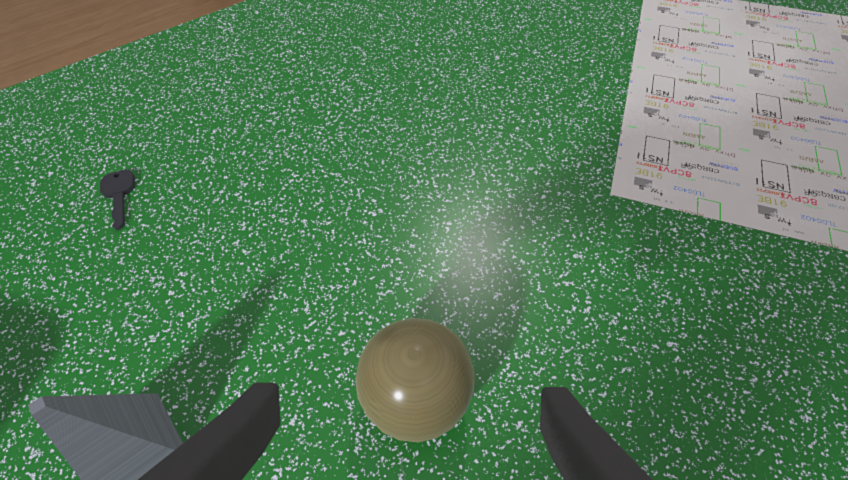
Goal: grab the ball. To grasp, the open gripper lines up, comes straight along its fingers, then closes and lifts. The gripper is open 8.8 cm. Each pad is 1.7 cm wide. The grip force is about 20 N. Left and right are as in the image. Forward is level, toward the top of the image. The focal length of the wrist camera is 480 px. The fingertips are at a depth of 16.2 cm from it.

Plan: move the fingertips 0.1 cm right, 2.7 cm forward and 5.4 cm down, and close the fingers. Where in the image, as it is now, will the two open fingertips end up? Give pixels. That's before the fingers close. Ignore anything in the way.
(321, 380) and (512, 383)

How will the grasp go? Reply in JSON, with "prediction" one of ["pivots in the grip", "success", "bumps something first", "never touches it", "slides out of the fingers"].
{"prediction": "success"}
